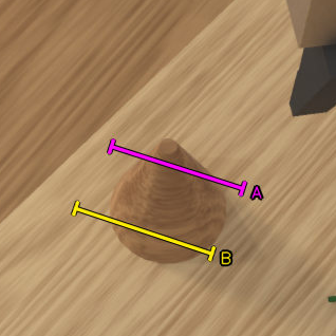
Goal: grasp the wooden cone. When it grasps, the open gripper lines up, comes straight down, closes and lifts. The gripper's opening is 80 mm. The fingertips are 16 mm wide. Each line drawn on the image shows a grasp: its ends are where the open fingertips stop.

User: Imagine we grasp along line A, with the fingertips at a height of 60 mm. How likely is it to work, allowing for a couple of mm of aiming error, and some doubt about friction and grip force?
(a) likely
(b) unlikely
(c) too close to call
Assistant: a
